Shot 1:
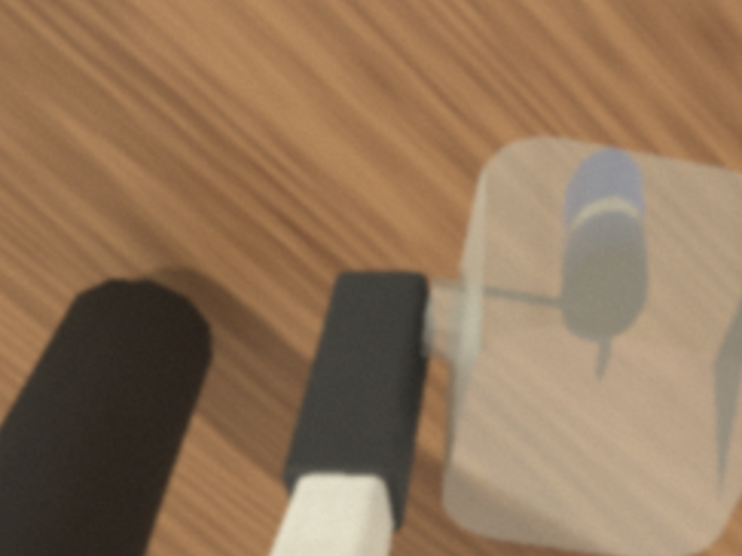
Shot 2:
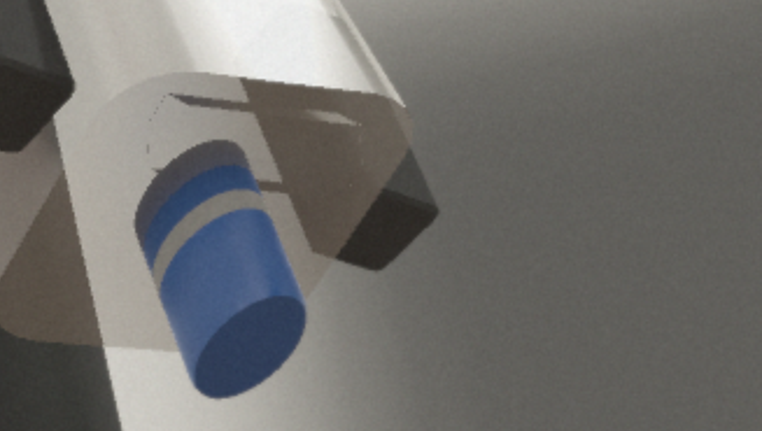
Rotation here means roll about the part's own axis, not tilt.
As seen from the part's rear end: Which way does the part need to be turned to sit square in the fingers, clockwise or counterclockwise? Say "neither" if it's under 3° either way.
Counterclockwise
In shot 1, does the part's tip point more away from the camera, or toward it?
Away
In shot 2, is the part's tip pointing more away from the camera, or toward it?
Toward
